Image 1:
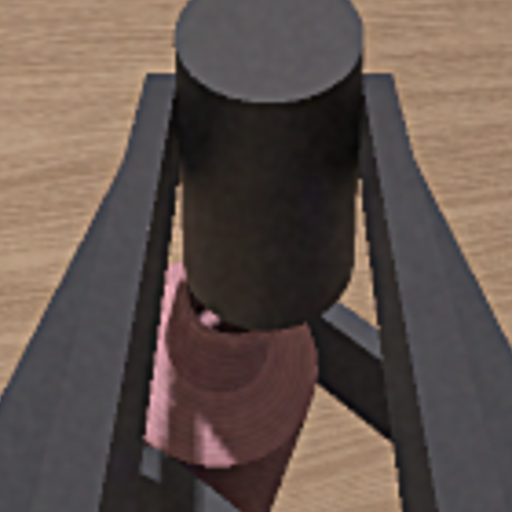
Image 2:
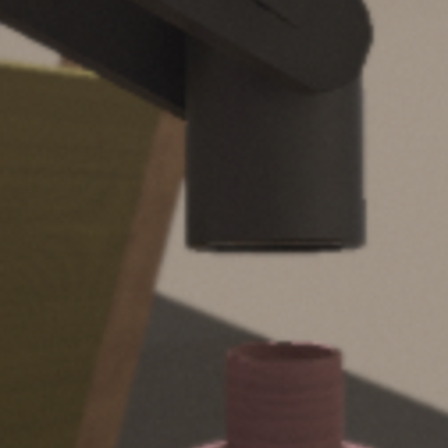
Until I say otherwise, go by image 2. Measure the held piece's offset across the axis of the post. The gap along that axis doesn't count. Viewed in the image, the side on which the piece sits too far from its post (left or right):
Left
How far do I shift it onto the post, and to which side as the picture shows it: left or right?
1 mm to the right
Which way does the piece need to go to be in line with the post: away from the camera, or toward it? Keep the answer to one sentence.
It needs to go away from the camera.
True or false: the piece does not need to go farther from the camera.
False
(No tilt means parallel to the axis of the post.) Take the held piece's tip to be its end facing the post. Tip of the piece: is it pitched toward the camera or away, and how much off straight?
Toward, 12°
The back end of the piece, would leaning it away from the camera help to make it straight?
No
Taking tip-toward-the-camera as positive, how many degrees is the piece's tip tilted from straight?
12 degrees
